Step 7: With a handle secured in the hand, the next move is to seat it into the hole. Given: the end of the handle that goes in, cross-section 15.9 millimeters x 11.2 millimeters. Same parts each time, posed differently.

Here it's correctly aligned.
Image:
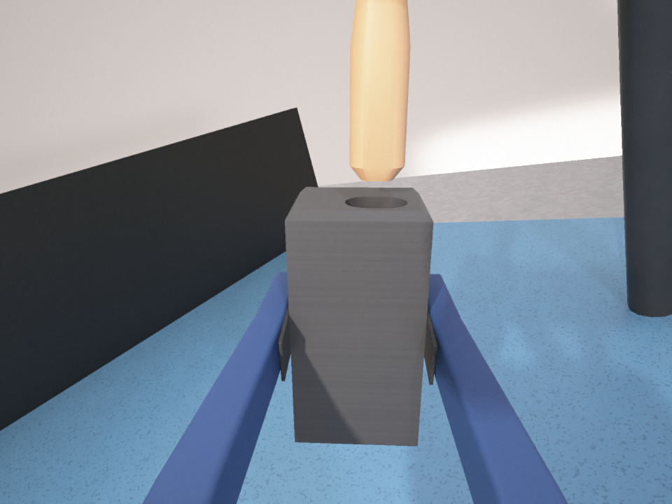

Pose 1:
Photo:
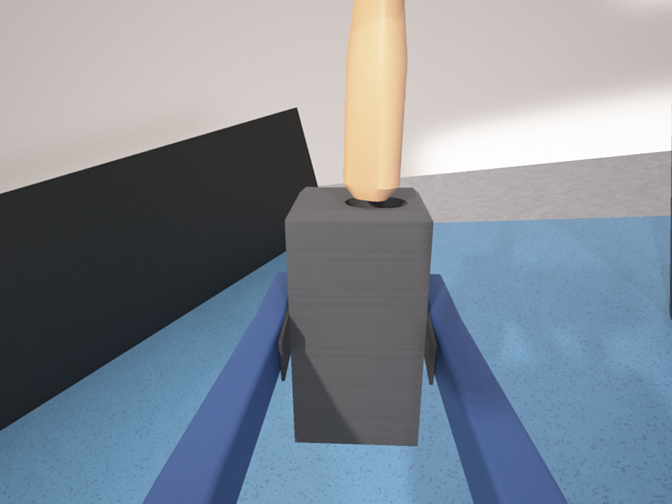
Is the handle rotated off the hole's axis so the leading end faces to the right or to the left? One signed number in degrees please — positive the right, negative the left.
-1
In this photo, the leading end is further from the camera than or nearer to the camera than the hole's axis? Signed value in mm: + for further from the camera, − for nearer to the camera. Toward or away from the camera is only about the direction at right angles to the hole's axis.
-6.7
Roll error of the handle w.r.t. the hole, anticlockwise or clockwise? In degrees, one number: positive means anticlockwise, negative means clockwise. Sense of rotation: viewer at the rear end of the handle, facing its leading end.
-23
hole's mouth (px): (376, 202)
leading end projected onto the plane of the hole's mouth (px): (370, 207)
